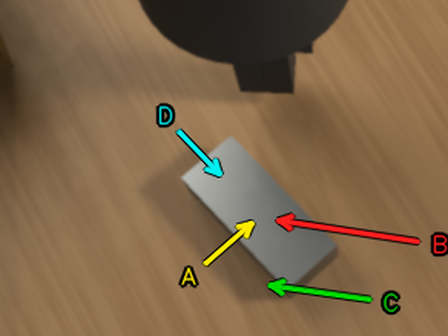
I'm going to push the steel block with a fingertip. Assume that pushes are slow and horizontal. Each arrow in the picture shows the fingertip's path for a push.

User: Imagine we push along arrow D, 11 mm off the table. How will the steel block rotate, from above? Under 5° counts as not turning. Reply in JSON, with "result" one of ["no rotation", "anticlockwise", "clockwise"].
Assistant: {"result": "no rotation"}
